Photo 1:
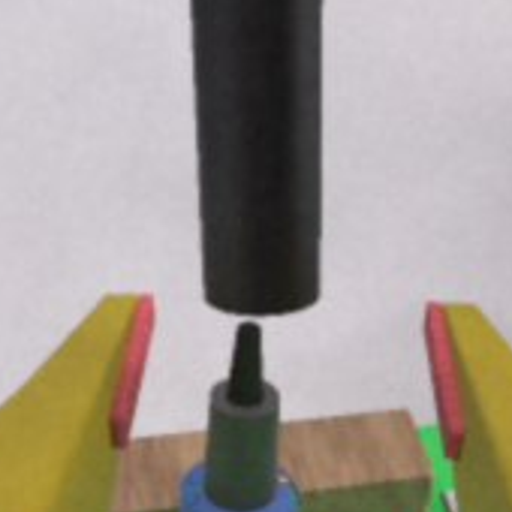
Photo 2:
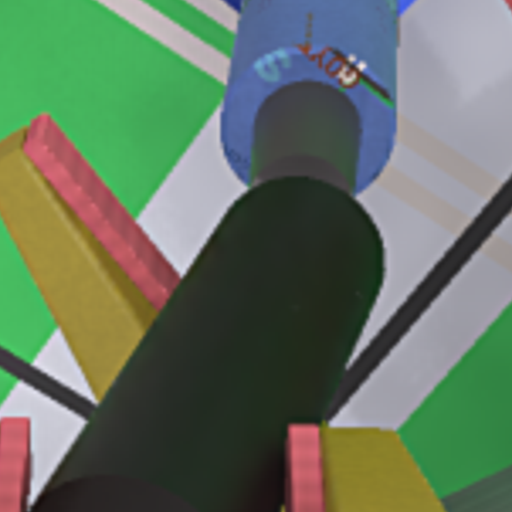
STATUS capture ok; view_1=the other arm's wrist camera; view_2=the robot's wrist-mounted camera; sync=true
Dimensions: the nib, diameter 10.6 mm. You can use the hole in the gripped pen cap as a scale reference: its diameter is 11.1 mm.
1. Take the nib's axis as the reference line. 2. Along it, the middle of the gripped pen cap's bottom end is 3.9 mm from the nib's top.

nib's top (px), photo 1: (249, 327)
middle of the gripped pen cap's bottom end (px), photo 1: (262, 297)
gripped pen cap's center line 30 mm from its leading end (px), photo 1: (257, 47)
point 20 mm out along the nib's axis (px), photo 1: (257, 179)
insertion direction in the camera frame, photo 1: [-0.05, 0.84, 0.54]
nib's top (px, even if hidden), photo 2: (294, 255)
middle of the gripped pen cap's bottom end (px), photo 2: (299, 258)
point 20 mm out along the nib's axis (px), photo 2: (283, 370)
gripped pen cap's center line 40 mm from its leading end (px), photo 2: (183, 469)
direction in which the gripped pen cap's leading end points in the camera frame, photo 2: [0.30, -0.48, 0.82]
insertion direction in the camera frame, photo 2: [0.14, -0.57, 0.81]
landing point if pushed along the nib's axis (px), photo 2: (301, 238)
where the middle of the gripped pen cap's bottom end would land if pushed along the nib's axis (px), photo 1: (260, 323)

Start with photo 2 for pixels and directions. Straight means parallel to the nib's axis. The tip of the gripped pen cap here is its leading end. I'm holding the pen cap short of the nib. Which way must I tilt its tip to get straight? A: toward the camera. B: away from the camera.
A

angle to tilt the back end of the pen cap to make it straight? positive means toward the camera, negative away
-5°

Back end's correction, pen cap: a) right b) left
a

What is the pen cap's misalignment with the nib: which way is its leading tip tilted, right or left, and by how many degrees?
Right, 9 degrees

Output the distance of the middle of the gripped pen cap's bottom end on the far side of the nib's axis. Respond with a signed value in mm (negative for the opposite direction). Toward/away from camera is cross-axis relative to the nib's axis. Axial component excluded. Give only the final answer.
-1.7

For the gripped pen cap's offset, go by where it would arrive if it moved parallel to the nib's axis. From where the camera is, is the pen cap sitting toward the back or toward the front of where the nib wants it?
front

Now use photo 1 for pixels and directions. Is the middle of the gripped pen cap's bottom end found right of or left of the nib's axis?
right

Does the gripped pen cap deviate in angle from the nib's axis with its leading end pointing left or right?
right

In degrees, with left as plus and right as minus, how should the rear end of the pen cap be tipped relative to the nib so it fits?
-5°
